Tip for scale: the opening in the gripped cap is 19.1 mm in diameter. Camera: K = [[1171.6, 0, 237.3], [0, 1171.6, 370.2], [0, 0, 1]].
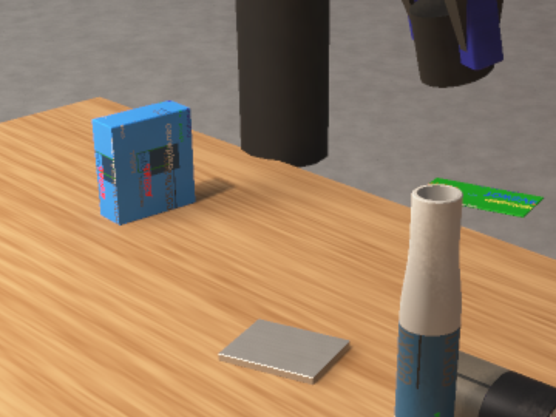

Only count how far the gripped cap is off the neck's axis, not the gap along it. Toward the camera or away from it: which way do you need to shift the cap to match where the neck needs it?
Away
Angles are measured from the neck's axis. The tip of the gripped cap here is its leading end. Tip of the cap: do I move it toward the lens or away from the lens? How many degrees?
Toward the lens, 6°
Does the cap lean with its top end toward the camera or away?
toward
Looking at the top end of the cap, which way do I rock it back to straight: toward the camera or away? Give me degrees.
Away from the camera, 6°
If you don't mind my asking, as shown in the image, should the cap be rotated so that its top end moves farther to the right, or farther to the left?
Its top end should move 11° farther to the right.
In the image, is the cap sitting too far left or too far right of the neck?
Right
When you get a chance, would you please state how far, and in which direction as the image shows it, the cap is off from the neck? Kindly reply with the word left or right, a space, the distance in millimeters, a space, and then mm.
right 4.0 mm
